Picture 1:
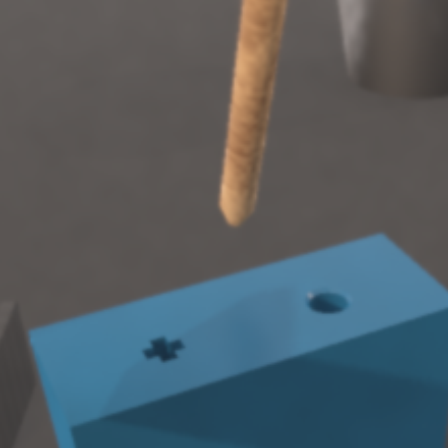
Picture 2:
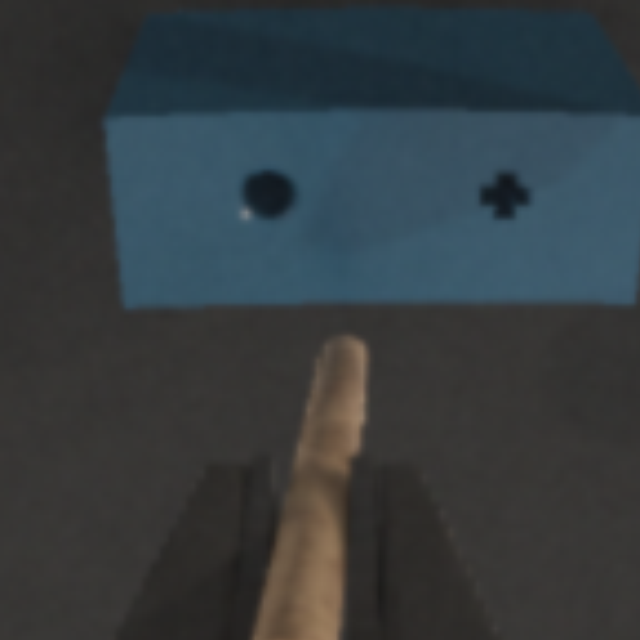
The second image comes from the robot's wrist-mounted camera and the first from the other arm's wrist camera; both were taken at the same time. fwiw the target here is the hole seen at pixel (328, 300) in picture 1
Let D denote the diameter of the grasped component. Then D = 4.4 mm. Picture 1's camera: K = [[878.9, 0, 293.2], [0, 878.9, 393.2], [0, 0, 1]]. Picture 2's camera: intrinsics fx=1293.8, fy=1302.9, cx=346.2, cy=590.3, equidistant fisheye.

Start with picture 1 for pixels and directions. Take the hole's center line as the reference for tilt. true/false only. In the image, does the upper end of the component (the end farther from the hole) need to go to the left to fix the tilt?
true

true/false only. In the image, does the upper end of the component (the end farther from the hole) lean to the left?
false

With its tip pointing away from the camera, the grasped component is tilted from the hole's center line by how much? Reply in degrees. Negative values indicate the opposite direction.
13

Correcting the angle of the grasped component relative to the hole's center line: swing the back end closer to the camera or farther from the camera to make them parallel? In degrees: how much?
Farther, 13 deg

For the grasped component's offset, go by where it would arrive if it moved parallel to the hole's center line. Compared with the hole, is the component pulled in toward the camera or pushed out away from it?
Pushed out

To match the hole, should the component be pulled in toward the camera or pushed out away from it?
Pulled in
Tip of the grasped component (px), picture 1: (235, 220)
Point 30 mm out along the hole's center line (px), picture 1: (328, 66)
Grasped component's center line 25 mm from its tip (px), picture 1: (258, 47)
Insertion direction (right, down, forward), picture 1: [0.03, 0.77, 0.64]
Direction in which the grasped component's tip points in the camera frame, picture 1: [-0.15, 0.60, 0.79]
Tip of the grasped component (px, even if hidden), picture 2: (345, 351)
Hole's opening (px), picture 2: (267, 197)
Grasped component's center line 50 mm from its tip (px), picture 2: (305, 580)
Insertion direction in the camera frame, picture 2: [-0.02, -0.67, 0.74]
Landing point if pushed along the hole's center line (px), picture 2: (343, 313)
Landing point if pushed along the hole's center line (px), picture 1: (239, 267)

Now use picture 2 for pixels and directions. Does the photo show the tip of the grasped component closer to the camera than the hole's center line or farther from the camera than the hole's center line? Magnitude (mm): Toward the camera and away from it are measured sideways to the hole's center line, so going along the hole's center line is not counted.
Farther, 12.5 mm

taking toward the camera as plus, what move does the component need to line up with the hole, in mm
+12.5 mm
